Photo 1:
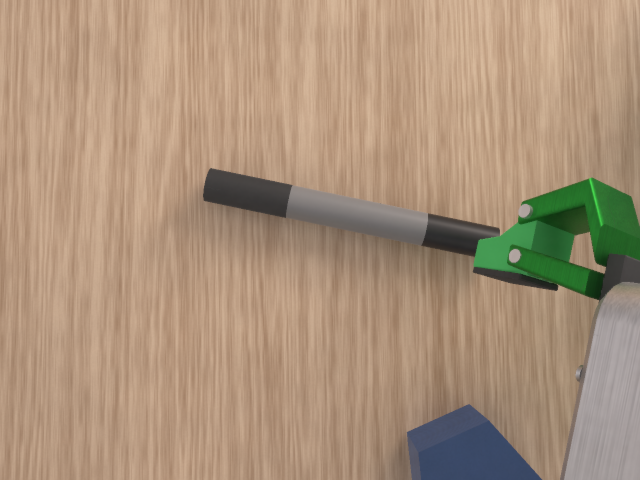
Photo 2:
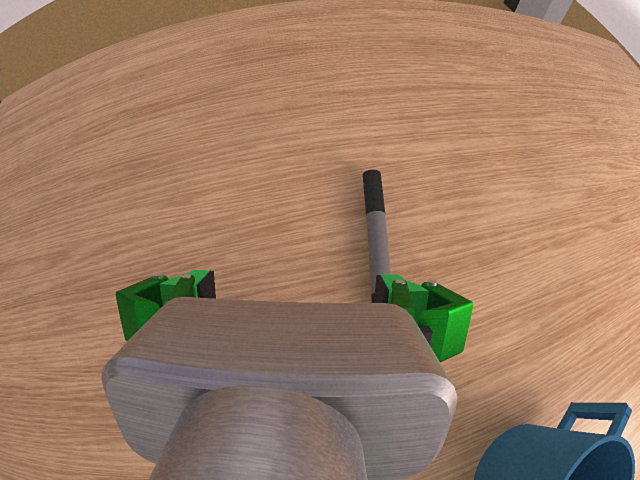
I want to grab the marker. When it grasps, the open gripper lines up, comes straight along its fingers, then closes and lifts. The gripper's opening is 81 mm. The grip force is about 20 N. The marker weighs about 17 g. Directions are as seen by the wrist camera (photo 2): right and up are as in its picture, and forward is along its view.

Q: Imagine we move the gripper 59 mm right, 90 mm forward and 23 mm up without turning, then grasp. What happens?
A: It's held firmly, and lifts cleanly.

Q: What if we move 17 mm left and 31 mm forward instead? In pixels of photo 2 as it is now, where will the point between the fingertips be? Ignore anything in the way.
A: (270, 284)

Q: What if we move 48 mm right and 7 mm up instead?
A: (389, 277)

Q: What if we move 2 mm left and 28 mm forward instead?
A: (293, 284)

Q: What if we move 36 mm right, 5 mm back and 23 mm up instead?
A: (368, 247)
